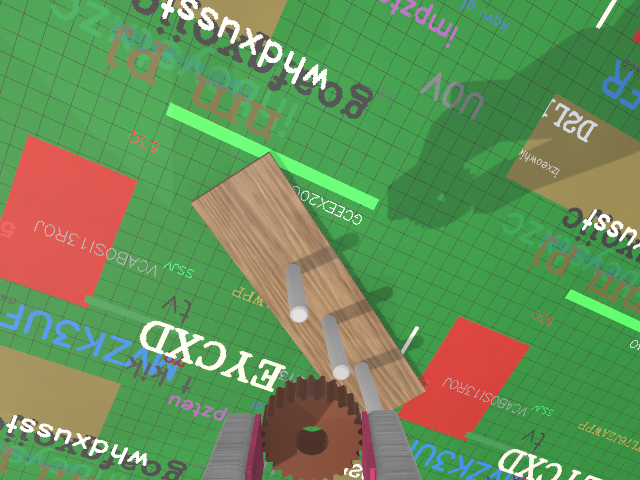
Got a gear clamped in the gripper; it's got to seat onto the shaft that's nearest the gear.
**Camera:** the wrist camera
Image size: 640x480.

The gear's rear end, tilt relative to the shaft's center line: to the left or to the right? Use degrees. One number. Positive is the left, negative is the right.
5
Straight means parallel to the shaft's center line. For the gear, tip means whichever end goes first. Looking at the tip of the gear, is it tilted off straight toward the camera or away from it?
Away
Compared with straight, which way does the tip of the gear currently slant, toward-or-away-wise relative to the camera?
Away from the camera
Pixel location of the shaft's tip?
(299, 315)
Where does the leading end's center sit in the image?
(312, 417)
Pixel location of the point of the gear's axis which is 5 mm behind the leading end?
(312, 429)
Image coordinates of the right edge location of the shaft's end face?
(306, 314)
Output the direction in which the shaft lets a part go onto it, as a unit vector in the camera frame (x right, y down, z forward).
[-0.11, -0.34, 0.93]
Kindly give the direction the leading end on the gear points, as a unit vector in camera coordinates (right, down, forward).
[-0.01, -0.28, 0.96]
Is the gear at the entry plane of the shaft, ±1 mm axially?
no
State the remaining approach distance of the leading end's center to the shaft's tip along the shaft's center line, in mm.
59 mm
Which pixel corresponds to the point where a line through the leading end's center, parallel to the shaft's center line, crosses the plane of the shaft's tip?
(297, 314)
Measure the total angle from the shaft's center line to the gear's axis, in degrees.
7°
